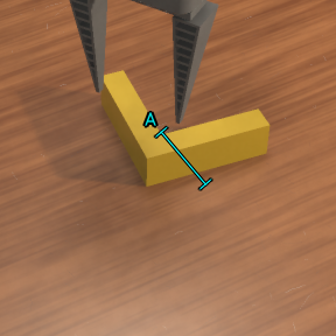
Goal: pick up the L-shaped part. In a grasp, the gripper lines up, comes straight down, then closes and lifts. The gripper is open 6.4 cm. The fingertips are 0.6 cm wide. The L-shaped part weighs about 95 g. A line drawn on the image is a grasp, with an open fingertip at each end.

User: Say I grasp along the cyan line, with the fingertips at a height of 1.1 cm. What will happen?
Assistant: It's held firmly, and lifts cleanly.
